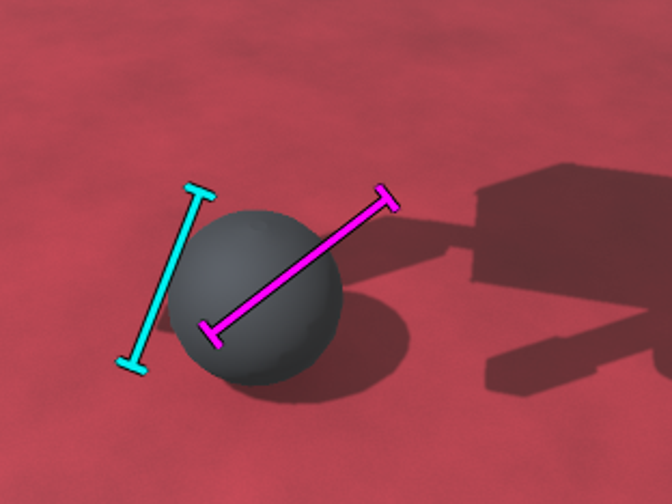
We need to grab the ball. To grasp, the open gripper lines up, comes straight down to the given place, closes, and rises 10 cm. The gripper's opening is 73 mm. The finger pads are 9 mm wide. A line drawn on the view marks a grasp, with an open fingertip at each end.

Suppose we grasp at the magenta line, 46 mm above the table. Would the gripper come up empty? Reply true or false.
true
